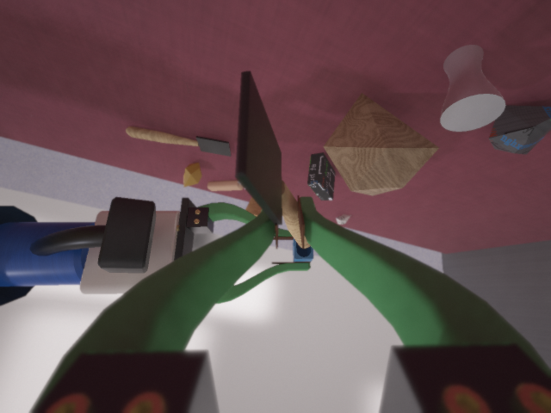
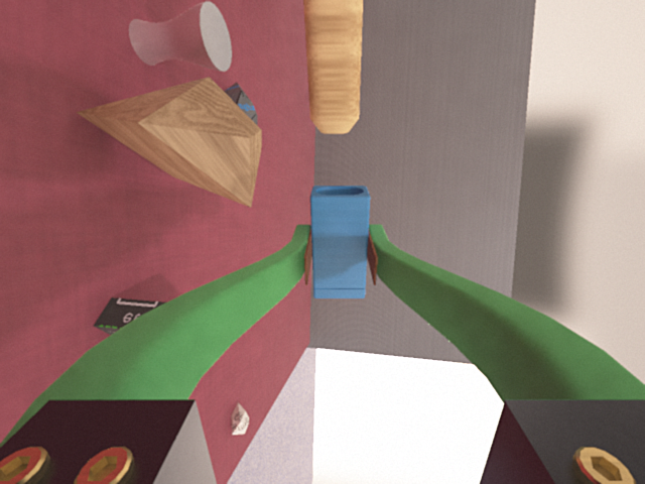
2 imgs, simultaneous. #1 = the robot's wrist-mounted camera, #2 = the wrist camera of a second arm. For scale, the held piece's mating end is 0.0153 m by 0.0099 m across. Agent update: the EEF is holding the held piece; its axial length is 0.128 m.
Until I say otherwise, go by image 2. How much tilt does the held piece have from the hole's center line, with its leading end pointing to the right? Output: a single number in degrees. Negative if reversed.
1
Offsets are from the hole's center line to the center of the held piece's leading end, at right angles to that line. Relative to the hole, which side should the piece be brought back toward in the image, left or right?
Right
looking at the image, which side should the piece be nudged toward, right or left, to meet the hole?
right
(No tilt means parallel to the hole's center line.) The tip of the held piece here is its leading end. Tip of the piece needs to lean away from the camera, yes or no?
No
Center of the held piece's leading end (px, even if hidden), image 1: (305, 238)
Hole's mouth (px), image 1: (303, 246)
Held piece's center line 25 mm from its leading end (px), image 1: (300, 229)
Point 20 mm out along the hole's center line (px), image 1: (305, 240)
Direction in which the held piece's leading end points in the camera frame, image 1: [0.19, 0.33, 0.92]
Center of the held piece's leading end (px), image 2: (334, 131)
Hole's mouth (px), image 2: (339, 190)
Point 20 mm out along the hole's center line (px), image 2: (340, 129)
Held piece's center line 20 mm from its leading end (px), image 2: (333, 57)
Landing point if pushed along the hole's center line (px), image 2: (334, 190)
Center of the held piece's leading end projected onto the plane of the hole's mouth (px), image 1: (303, 243)
